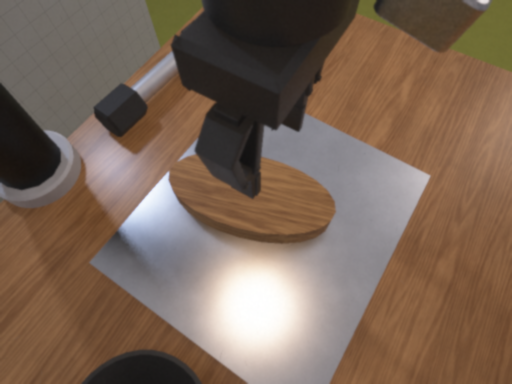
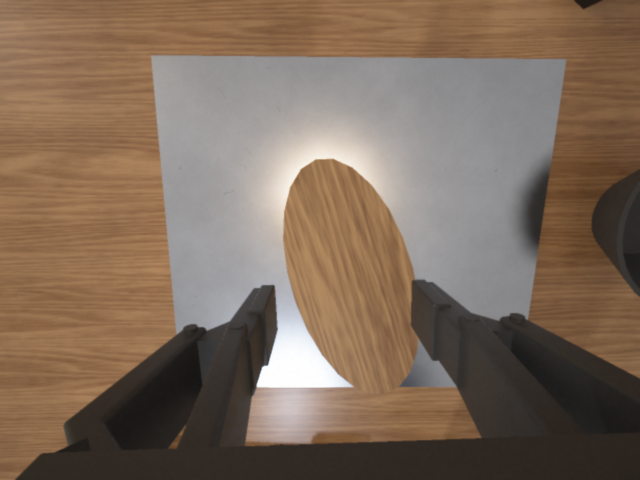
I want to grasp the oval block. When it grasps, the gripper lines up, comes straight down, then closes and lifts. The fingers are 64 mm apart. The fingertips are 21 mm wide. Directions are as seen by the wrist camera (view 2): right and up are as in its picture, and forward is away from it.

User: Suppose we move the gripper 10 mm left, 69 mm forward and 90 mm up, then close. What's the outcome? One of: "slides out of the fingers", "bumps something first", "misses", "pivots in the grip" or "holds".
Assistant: slides out of the fingers

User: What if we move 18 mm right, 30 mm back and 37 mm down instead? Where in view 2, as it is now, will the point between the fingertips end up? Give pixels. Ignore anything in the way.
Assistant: [396, 418]

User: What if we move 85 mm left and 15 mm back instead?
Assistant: [147, 313]

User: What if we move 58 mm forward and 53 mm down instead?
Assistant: [337, 367]
